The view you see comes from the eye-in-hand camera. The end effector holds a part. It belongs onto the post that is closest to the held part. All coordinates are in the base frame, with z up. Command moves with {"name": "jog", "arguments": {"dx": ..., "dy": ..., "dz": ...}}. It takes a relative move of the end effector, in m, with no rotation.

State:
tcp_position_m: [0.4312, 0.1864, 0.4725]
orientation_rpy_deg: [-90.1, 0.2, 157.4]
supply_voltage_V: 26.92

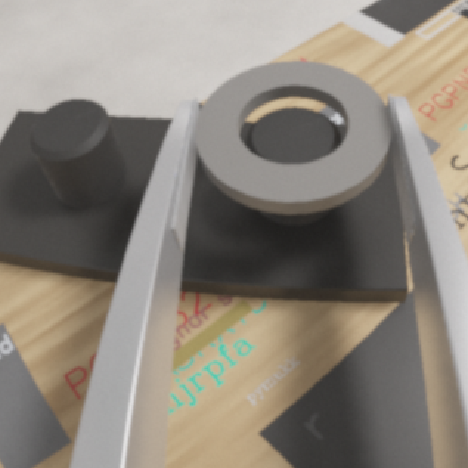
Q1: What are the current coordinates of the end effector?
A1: [0.4312, 0.1864, 0.4725]
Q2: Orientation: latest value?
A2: [-90.1, 0.2, 157.4]
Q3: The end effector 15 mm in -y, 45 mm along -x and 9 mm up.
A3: {"name": "jog", "arguments": {"dx": -0.0450, "dy": -0.0150, "dz": 0.0090}}
